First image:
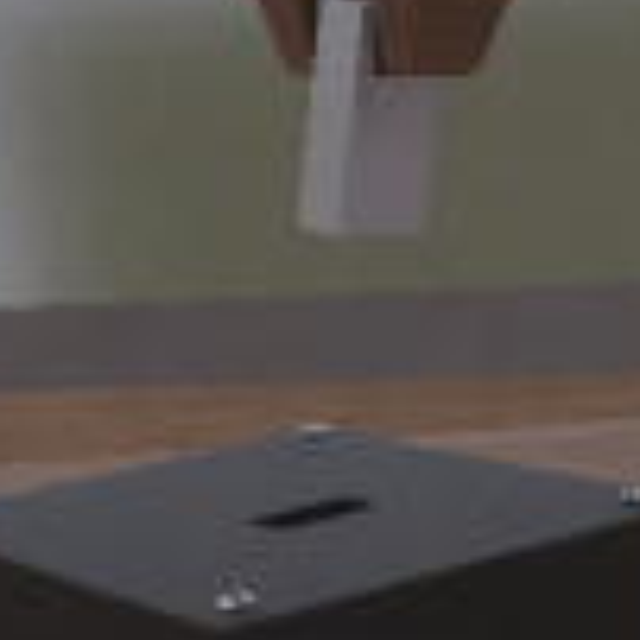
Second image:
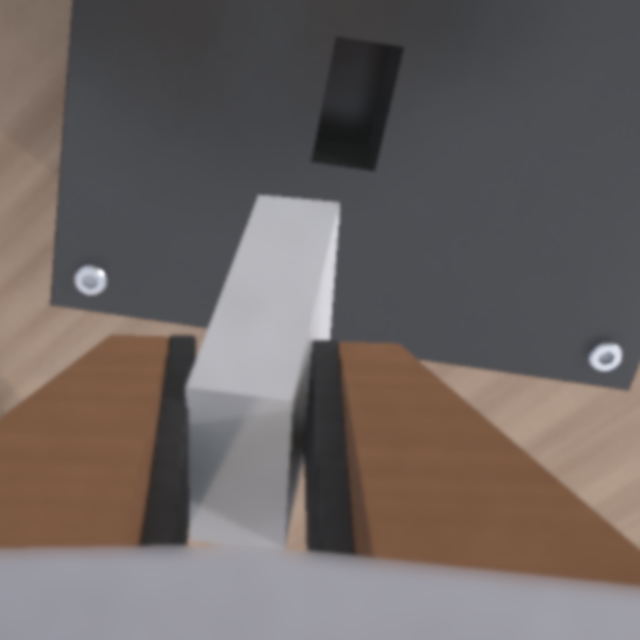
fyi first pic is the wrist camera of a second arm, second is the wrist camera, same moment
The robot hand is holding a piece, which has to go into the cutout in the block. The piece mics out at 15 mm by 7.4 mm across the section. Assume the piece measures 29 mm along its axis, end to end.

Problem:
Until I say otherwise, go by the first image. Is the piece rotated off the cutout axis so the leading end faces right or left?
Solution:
Left
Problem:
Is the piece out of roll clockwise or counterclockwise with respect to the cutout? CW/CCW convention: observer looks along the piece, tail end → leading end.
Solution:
Counterclockwise
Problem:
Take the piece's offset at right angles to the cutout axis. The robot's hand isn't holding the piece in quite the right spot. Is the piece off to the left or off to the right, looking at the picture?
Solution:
It's off to the right.
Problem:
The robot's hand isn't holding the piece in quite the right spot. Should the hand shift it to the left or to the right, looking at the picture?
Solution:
It should shift it to the left.
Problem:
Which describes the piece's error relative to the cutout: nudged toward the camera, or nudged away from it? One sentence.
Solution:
It's nudged toward the camera.
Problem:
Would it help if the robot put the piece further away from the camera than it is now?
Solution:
Yes
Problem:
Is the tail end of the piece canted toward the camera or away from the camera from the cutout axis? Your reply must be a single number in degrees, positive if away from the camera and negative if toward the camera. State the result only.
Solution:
-3
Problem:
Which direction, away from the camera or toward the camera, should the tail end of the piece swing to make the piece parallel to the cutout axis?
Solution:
Away
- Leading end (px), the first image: [360, 228]
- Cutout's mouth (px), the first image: [314, 513]
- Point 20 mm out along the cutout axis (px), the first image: [302, 362]
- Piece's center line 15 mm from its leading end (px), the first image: [373, 110]
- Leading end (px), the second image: [295, 269]
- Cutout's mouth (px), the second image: [356, 106]
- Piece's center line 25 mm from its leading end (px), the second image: [247, 441]
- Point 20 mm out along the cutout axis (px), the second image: [369, 163]
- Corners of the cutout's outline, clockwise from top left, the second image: [335, 36], [404, 46], [375, 172], [310, 162]
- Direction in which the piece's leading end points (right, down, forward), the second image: [0.22, -0.56, 0.80]
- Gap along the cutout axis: 37.0 mm
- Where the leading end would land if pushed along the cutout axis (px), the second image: [288, 139]
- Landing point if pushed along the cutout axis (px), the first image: [382, 513]
